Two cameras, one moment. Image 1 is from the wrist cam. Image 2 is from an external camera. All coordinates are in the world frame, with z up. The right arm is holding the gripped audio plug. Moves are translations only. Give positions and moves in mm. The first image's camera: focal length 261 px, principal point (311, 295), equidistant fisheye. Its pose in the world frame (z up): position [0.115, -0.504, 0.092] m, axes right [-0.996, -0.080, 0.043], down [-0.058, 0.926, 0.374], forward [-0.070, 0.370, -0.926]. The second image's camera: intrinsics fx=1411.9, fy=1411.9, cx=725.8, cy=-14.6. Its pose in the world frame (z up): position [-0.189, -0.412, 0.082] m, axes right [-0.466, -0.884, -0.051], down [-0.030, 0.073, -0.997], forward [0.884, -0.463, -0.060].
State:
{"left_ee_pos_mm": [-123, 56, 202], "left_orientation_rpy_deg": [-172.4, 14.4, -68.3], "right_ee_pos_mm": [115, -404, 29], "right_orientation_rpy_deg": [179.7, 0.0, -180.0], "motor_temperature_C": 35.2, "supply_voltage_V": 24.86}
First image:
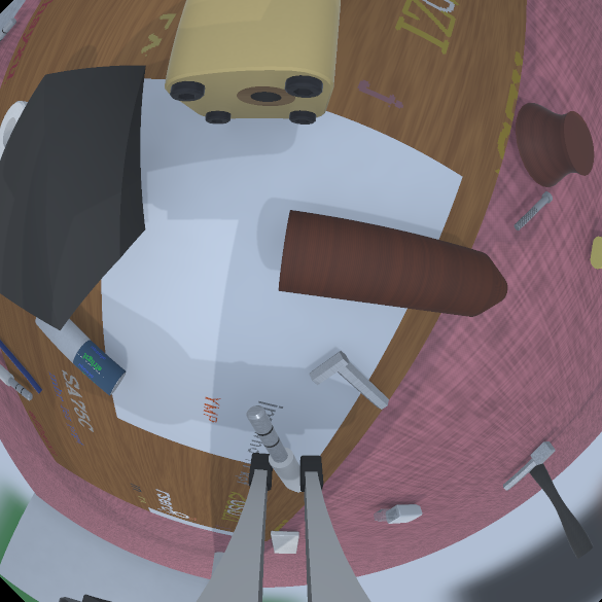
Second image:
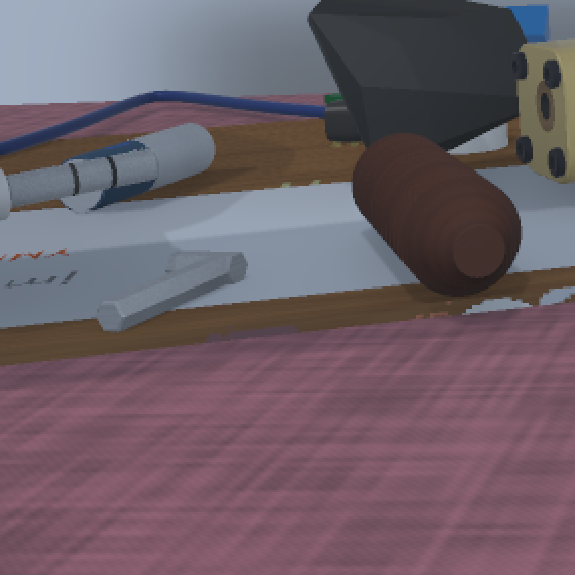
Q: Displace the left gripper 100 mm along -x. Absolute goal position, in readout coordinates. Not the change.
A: [-223, 56, 202]
